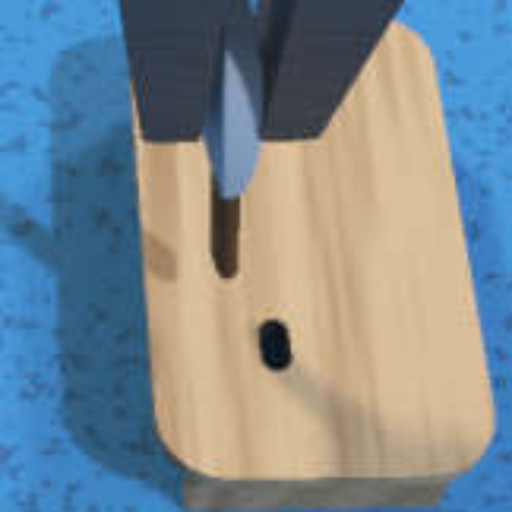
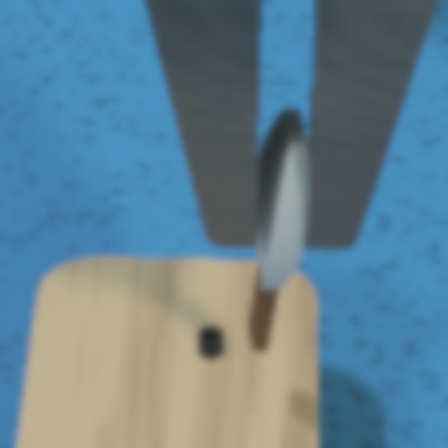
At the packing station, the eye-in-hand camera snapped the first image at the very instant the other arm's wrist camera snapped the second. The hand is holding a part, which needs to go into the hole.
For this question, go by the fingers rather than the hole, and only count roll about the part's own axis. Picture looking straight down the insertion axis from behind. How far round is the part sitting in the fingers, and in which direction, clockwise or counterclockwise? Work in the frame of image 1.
10° counterclockwise
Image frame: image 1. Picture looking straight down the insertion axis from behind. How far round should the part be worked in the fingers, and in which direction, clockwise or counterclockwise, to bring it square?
10° clockwise
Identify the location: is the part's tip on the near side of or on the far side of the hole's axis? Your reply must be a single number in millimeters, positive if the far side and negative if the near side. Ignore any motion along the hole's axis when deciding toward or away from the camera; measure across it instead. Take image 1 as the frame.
3.7
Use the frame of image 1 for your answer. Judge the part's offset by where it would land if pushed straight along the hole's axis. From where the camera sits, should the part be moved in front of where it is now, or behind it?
in front
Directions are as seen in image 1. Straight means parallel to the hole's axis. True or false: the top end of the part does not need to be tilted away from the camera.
True
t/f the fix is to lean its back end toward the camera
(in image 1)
true
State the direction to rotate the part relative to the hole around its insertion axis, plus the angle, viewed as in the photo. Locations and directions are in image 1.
clockwise, 10°
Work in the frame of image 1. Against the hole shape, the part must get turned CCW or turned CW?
CW
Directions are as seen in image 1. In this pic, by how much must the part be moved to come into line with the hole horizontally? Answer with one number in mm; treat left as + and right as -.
-6.5 mm
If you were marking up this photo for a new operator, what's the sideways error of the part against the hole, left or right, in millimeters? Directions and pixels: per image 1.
Left, 6.5 mm
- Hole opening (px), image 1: (275, 344)
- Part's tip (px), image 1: (223, 261)
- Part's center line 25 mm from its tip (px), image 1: (228, 54)
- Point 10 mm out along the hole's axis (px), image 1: (291, 287)
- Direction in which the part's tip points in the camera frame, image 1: [0.09, 0.59, 0.80]
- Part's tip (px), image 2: (257, 336)
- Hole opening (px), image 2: (210, 342)
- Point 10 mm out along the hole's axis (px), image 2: (211, 273)
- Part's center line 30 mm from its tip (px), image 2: (291, 144)
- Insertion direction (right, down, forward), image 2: [-0.04, 0.74, 0.67]
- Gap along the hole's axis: 6.0 mm
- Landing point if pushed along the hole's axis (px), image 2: (256, 377)
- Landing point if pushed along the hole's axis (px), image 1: (216, 296)
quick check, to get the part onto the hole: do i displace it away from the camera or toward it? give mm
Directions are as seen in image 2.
away from the camera, 5.5 mm
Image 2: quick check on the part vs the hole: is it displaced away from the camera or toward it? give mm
toward the camera, 5.5 mm
